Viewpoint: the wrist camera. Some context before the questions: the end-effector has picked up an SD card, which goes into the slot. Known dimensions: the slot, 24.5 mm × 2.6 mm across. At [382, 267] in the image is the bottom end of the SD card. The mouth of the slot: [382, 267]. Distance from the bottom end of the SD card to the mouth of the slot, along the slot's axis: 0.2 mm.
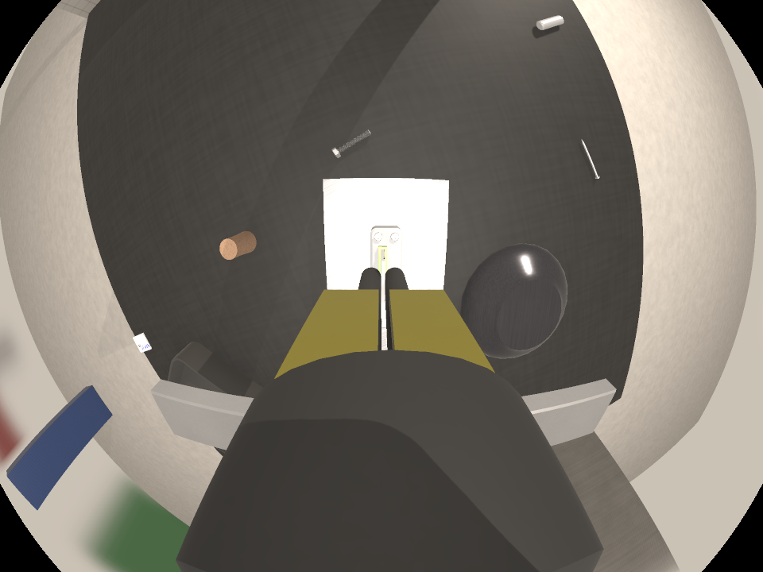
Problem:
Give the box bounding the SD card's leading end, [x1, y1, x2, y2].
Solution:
[380, 249, 384, 285]
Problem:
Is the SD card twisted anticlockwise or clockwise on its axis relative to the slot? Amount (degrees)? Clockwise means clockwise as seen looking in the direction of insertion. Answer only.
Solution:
0°
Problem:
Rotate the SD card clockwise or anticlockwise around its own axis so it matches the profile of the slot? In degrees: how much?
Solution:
0°
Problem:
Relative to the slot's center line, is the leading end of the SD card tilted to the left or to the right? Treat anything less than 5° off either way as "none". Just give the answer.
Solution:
none
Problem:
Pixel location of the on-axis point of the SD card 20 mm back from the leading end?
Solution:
[382, 276]
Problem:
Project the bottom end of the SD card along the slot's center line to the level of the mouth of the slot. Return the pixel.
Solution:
[382, 267]
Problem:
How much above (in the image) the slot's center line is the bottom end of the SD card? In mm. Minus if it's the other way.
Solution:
0.2
